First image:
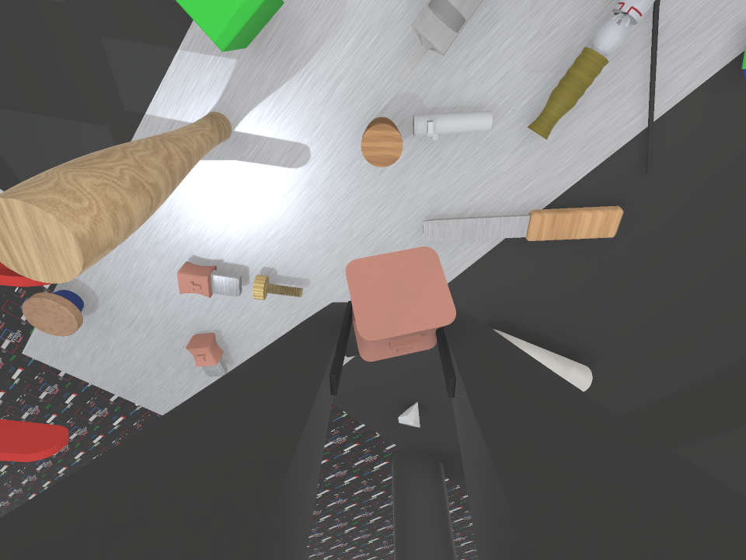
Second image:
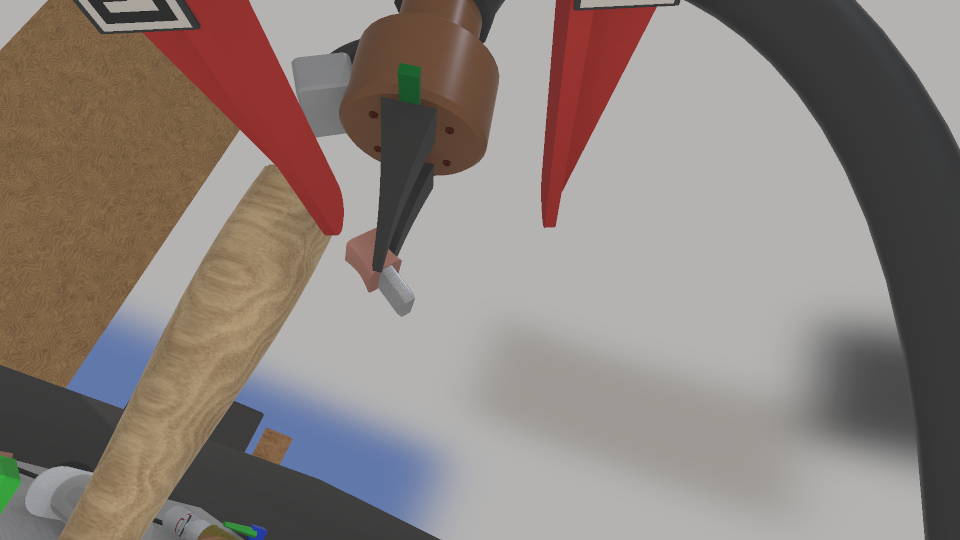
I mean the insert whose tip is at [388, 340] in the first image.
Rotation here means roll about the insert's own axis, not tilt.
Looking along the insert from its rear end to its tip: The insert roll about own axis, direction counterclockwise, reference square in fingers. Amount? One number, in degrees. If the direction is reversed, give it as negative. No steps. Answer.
14
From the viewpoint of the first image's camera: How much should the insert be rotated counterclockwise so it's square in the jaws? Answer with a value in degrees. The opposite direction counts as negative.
-14
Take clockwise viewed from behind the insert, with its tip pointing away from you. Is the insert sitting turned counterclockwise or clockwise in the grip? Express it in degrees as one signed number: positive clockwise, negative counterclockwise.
-14
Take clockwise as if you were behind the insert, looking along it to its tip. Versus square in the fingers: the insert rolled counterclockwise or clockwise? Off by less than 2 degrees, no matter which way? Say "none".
Counterclockwise
